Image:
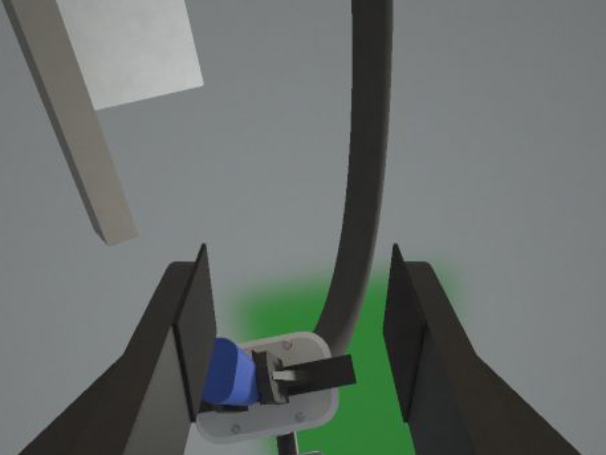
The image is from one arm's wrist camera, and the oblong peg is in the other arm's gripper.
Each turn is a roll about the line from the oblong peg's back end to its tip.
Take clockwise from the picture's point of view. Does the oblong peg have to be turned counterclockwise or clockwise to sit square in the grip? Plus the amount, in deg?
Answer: 18° counterclockwise

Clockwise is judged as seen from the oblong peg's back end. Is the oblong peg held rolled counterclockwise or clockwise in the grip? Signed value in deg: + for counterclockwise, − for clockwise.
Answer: +18

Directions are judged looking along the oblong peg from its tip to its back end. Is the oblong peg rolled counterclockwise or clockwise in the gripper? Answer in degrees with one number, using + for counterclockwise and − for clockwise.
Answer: -18
